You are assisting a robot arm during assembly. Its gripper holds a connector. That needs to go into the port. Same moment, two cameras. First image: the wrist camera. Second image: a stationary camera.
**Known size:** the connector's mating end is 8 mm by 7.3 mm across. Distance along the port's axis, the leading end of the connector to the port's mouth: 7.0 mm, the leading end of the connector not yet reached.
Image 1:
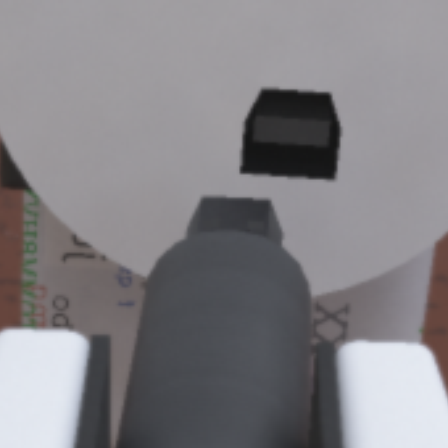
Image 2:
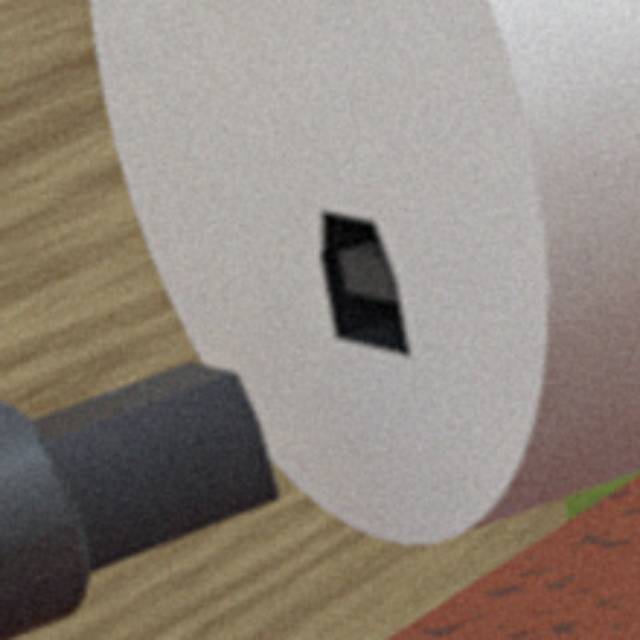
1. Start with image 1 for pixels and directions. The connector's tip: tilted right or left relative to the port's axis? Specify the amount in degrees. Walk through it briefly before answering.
Tip at (234, 237)
30 mm back along its center line: (216, 416)
If it were straight, that would be at (234, 393)
The difference has a component of 19.0 px left
At about 14.45 px/mm, that's 19.0 / 14.45 = 1.3 mm
Its tail end leans asin(1.3 / 30) = 2° that way, so its tip points right
So: 2° right
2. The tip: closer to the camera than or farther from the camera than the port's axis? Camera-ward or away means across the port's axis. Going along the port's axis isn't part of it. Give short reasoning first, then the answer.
Image 1: tip at (234, 237), port at (291, 134)
Image 2: tip at (233, 427), port at (360, 281)
Let g be the gap along the axis, d the offset away from image 1's camera, and s the offset to the right in image 1
s ≈ -5.1 mm
In image 1 it looks 7.9 mm out along the axis: 0.3 g + 0.95 d + 0.05 s = 7.9
In image 2 it looks 8.9 mm out along the axis: 0.89 g + 0.06 d - 0.45 s = 8.9
Solving: g = 7.0 mm, d = 6.4 mm
So: farther
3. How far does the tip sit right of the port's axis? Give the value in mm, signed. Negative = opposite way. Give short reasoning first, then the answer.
Tip at (234, 237), port at (291, 134)
Gap along the axis ≈ 7.0 mm
Pushed straight in, it lands at (234, 208)
Its miss has a component of 59.9 px left
Scale that way ≈ 11.67 px/mm
Offset = 59.9 / 11.67 = 5.1 mm
So: -5.1
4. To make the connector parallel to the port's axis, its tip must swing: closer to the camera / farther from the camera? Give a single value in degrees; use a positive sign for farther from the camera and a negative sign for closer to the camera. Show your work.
Tip at (234, 237)
30 mm back along its center line: (216, 416)
If it were straight, that would be at (234, 393)
The difference has a component of 22.7 px farther from the camera
At about 13.03 px/mm, that's 22.7 / 13.03 = 1.7 mm
Its tail end leans asin(1.7 / 30) = 3° that way, so its tip points closer to the camera
So: 3
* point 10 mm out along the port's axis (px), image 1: (295, 172)
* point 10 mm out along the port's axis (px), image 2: (198, 331)
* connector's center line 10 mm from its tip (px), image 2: (68, 490)
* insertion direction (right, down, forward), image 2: [0.75, -0.27, 0.60]
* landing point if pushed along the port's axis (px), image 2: (343, 391)
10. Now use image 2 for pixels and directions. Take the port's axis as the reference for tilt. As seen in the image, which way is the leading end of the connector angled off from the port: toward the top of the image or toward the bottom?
top
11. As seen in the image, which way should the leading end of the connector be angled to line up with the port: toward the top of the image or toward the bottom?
bottom
